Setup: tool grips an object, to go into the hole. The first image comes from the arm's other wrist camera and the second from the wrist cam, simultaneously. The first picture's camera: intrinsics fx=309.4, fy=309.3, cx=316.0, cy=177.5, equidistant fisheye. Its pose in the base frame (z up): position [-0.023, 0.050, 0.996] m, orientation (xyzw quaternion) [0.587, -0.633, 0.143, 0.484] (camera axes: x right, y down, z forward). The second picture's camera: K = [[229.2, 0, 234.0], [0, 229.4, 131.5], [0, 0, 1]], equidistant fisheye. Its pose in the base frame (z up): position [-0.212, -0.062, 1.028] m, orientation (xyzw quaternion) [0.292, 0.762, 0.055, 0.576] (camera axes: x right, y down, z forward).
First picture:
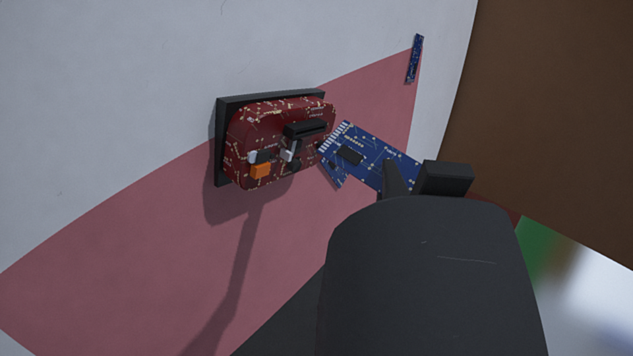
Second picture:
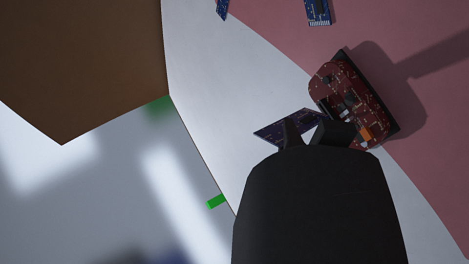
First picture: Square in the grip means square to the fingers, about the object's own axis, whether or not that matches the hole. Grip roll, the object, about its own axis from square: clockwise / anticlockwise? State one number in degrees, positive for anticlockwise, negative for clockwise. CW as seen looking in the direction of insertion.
22.8
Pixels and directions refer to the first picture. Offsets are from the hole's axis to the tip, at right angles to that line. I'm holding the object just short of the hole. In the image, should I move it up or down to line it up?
down
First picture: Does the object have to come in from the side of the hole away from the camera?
Yes
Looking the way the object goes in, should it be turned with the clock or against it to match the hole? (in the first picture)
With it
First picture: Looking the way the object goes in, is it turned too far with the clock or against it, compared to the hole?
Against it
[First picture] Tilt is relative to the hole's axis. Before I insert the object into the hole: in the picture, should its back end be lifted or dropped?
Lifted
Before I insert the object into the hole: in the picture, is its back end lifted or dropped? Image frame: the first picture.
Dropped
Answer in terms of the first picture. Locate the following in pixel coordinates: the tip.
x=330, y=135
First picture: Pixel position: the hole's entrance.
x=311, y=130
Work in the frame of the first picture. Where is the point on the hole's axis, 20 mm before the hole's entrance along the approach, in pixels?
x=340, y=147
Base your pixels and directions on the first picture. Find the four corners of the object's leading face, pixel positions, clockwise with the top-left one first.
x=344, y=119, x=344, y=120, x=316, y=152, x=315, y=150
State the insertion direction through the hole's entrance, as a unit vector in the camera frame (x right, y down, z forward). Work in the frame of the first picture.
[-0.76, -0.48, 0.44]
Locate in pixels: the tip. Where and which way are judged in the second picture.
x=316, y=112
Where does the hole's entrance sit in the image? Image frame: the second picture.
x=328, y=116
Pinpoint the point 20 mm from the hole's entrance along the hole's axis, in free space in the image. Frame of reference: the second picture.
x=312, y=125
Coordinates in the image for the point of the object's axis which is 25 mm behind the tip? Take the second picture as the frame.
x=296, y=123
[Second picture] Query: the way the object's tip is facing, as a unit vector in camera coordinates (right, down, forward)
[0.80, -0.37, 0.46]
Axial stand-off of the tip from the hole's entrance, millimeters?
8 mm
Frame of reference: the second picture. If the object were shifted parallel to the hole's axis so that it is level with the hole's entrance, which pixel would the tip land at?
x=323, y=108
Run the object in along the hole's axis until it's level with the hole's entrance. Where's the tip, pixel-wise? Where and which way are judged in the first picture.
x=319, y=129
